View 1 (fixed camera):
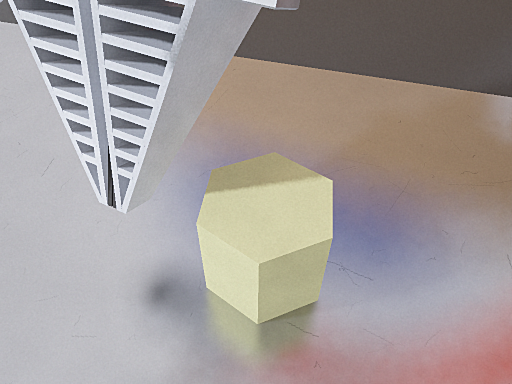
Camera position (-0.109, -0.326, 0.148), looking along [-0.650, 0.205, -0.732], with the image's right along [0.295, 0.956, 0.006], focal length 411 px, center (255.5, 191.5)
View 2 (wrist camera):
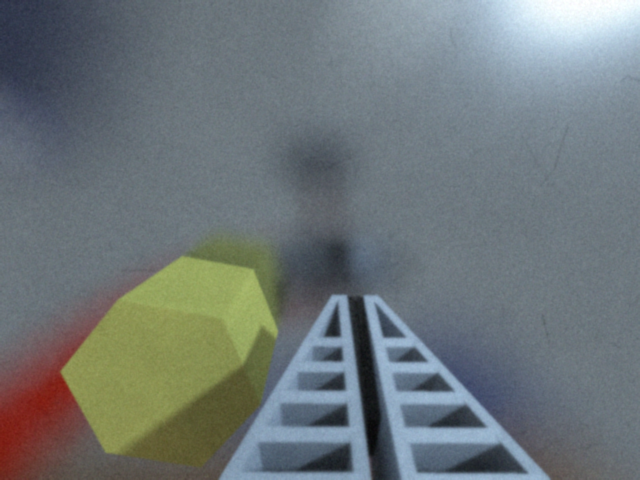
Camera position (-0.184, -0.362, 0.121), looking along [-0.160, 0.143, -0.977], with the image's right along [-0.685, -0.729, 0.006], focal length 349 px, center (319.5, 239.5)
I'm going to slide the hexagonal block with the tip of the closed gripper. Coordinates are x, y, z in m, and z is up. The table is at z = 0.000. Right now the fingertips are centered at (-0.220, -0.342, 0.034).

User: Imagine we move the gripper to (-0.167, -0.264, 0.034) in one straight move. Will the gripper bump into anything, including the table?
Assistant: Yes.
